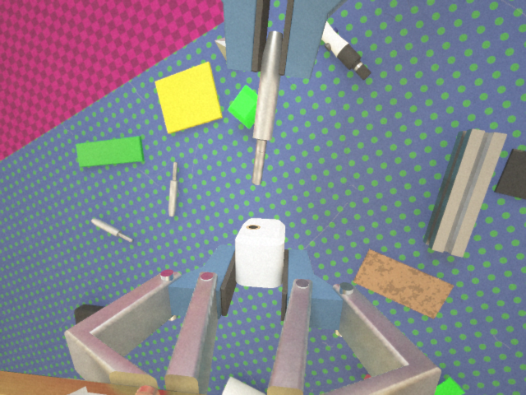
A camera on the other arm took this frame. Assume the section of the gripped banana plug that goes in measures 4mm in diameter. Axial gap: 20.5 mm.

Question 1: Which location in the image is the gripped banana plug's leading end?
(256, 184)
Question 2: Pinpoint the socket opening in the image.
(253, 227)
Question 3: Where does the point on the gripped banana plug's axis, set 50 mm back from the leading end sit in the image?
(274, 43)
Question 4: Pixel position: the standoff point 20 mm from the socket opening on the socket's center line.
(253, 182)
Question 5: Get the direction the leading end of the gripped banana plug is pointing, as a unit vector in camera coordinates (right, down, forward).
[-0.13, 0.94, 0.31]
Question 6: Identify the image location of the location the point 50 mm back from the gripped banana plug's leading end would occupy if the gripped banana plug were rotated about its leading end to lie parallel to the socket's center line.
(258, 45)
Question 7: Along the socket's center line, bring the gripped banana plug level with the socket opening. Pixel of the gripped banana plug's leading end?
(255, 232)
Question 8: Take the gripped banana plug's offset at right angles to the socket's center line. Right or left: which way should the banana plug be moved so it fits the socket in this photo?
left
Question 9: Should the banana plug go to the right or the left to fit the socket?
It should go to the left.
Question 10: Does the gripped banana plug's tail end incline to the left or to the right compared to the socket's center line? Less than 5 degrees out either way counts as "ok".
right
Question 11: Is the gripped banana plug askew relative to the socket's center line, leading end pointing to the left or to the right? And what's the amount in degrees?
left, 6 degrees
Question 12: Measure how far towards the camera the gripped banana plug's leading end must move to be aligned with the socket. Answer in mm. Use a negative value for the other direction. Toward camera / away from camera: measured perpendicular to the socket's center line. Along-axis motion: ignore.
-7
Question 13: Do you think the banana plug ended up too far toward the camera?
Yes
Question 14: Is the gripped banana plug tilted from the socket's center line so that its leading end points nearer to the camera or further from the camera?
further
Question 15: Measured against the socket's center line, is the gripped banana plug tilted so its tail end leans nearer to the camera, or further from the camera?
nearer
